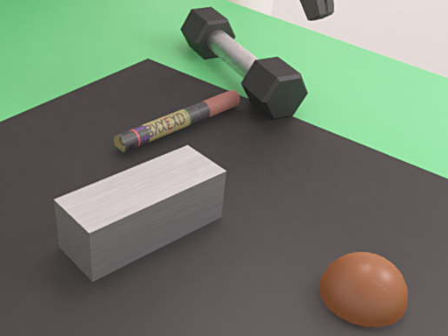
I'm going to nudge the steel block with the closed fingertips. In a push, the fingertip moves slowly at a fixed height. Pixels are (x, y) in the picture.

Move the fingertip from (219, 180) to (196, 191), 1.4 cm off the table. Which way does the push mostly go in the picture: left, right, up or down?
left

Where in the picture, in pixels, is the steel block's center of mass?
(143, 208)

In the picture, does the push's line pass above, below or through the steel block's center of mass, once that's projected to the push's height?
Through it

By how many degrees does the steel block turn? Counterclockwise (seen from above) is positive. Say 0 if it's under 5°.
0
